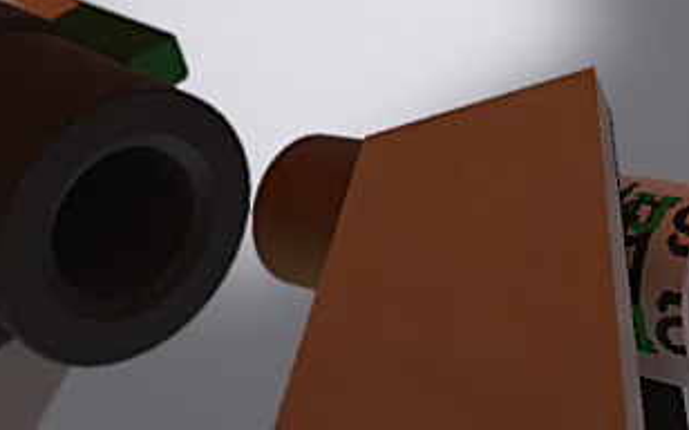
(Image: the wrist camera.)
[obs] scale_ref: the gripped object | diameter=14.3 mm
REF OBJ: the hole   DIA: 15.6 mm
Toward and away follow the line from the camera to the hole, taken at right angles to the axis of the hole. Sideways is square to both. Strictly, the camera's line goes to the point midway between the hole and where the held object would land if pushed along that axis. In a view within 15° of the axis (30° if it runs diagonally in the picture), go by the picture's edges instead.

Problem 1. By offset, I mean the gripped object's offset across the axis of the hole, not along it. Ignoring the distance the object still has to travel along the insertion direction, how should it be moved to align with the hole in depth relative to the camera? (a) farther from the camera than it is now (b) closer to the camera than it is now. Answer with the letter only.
b
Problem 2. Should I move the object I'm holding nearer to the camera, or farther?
I should move it nearer.
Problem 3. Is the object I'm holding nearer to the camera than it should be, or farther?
It's farther than it should be.
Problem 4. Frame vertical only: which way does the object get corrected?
Toward the bottom
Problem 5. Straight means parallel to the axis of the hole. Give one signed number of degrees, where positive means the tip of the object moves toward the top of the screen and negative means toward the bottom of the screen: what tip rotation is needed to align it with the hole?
9.0
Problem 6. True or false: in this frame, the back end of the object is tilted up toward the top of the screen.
True
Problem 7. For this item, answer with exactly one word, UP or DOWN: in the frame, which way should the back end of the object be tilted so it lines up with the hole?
DOWN
